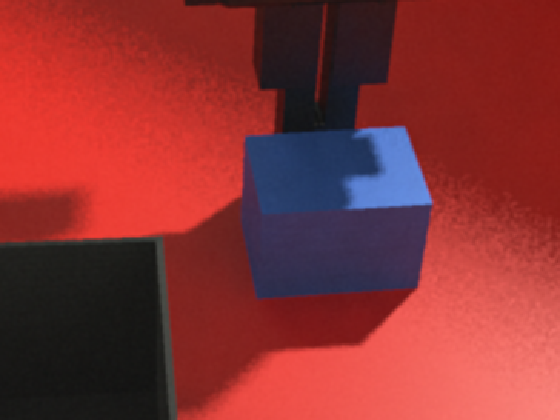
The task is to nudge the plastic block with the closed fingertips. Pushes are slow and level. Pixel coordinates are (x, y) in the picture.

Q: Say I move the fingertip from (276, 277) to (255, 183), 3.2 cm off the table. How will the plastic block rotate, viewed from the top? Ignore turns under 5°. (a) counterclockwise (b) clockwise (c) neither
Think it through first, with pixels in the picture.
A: In the picture, it goes mostly up.
The center of mass is at (331, 211). Projected to the push's height, it's at (333, 195).
The push's line passes left of the center of mass.
Pushing up, left of the center of mass, turns it clockwise.
Answer: b
